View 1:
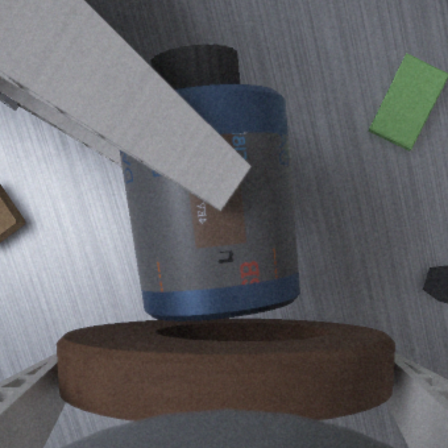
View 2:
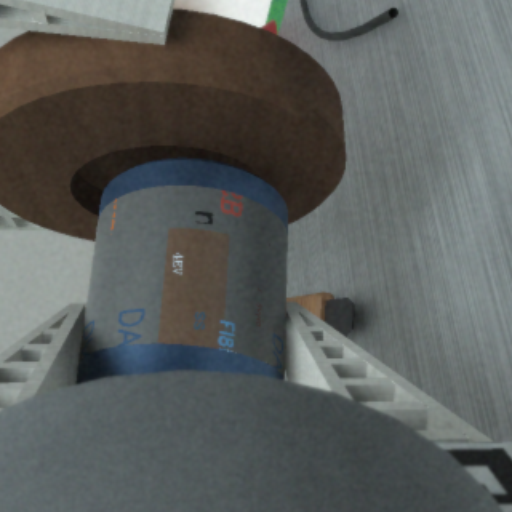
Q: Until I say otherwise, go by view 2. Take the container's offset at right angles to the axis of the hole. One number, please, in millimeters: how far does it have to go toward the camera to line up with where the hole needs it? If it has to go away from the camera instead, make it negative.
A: -6 mm
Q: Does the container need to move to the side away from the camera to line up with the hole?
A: Yes
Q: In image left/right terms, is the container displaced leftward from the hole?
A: No
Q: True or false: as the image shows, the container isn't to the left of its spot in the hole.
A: True
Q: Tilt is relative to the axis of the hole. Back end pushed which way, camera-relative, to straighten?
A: Away from the camera.
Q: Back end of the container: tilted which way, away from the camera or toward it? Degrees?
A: Toward the camera, 6°
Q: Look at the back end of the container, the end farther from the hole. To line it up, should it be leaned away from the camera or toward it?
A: Away
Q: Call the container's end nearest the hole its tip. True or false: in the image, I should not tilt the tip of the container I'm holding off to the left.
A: False
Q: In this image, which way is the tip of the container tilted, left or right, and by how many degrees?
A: Right, 5 degrees
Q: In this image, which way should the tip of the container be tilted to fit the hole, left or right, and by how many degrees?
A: Left, 5 degrees
